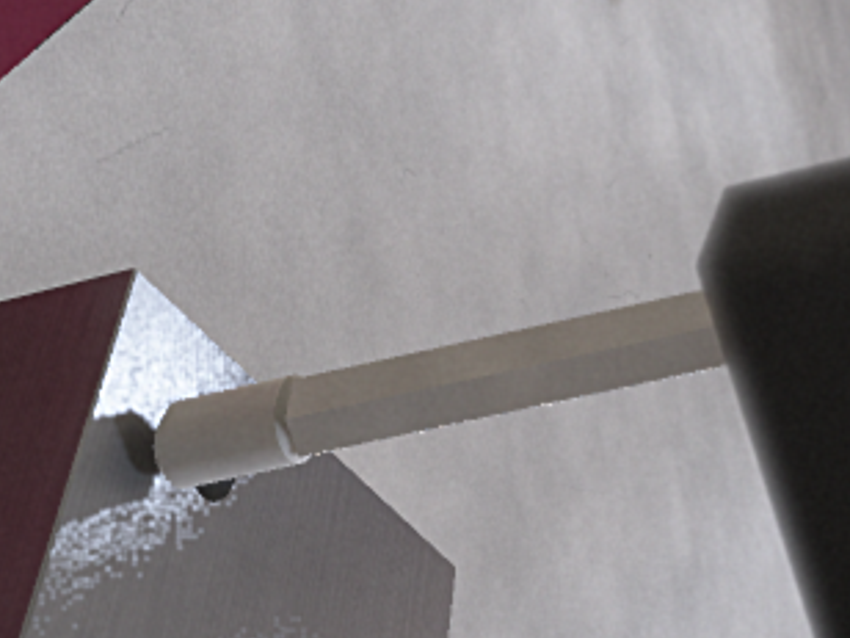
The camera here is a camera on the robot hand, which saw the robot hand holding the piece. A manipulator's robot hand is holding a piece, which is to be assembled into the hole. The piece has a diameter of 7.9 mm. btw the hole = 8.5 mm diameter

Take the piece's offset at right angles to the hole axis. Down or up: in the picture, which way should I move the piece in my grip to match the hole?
down
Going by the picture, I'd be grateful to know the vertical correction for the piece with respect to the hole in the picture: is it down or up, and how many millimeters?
Down, 2 mm
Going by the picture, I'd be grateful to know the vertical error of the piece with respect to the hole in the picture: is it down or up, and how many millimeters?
Up, 2 mm
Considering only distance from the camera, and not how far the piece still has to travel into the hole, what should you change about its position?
Move it farther from the camera
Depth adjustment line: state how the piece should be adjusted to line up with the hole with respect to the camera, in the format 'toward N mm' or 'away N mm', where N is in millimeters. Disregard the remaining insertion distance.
away 9 mm
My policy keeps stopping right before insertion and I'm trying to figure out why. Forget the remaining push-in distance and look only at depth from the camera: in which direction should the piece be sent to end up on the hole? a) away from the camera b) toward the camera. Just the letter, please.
a
